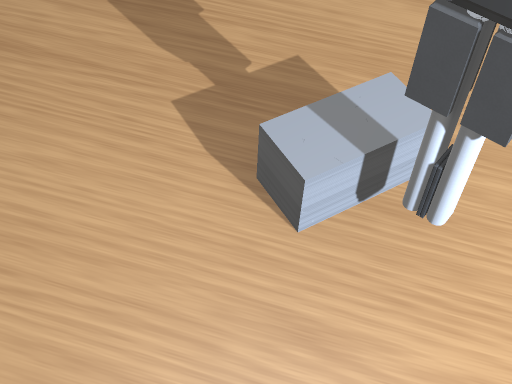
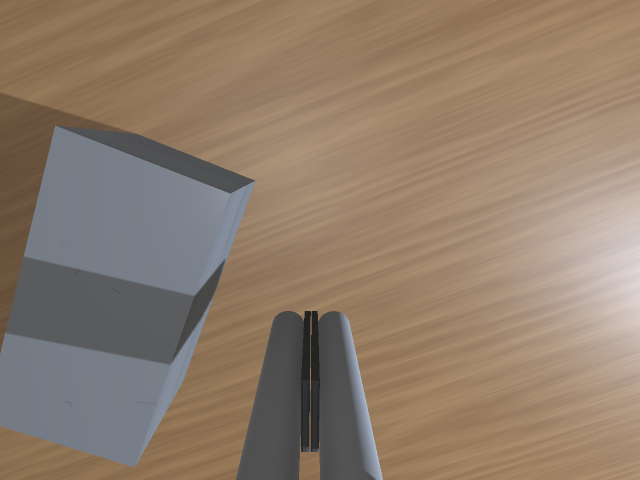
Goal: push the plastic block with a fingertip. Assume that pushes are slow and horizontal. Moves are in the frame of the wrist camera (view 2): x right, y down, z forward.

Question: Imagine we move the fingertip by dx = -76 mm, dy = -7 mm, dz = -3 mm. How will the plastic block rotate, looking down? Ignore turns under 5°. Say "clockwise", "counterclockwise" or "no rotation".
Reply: clockwise
